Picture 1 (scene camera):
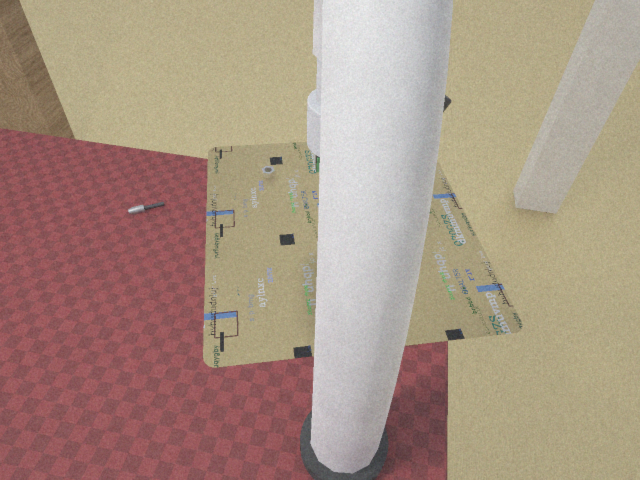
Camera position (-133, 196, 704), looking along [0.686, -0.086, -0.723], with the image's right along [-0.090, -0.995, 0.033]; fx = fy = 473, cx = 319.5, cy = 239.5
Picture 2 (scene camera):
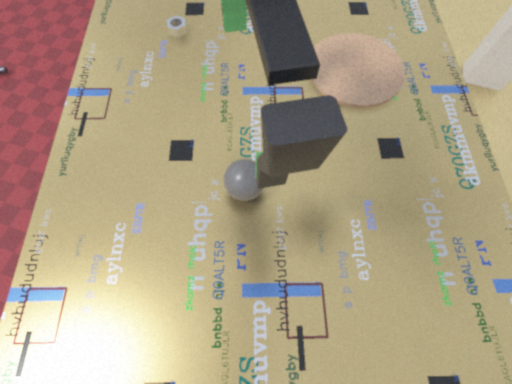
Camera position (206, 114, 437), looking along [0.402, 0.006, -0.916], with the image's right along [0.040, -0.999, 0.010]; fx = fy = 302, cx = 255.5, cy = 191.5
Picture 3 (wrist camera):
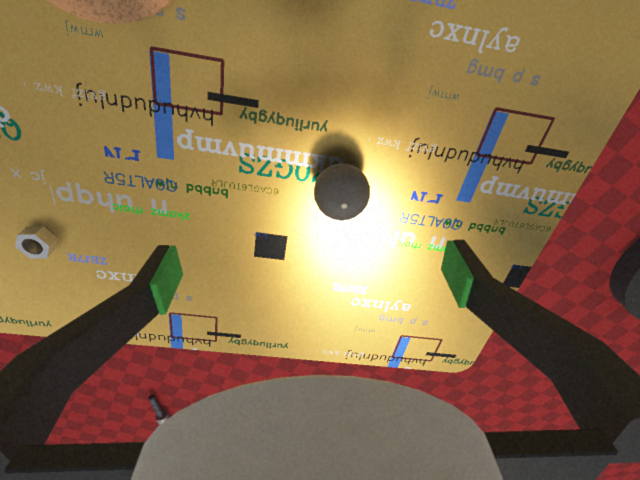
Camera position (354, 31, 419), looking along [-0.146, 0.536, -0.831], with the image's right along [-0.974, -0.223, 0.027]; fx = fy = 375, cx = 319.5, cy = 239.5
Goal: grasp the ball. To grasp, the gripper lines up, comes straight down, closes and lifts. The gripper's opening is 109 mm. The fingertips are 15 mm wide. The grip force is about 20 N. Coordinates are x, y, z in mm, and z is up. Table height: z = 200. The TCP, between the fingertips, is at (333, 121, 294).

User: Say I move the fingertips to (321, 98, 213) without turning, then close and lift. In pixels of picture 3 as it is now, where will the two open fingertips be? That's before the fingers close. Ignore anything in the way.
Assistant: (244, 144) and (436, 142)

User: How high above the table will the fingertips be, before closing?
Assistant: 13 mm

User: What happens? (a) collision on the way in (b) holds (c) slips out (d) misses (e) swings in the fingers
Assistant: d

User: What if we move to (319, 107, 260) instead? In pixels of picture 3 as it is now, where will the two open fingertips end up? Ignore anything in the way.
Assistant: (232, 198) and (461, 195)

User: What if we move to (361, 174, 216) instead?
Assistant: (167, 244) and (335, 241)
